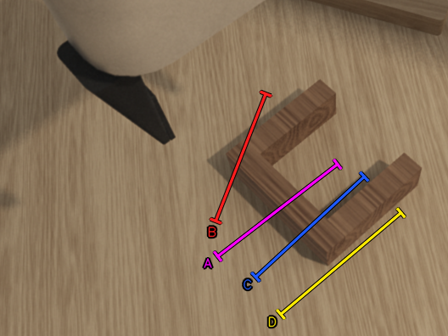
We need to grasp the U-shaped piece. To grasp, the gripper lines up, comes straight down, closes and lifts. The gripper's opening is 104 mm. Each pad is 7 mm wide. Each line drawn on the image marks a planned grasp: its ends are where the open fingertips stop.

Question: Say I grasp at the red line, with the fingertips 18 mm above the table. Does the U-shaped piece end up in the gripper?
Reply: No.
